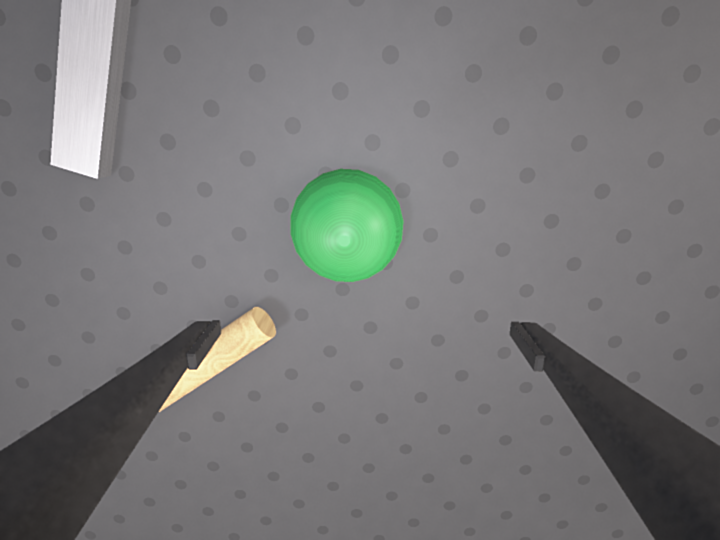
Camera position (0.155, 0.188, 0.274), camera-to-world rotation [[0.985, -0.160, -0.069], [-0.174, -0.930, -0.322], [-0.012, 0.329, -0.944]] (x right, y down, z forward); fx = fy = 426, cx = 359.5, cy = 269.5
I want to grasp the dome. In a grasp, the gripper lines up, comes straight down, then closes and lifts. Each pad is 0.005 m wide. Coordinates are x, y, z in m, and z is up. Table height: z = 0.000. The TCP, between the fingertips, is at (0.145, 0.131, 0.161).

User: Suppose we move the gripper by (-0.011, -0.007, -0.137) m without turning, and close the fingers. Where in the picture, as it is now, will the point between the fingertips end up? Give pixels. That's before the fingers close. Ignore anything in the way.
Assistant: (349, 236)

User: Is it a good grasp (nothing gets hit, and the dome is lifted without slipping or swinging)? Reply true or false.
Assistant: false
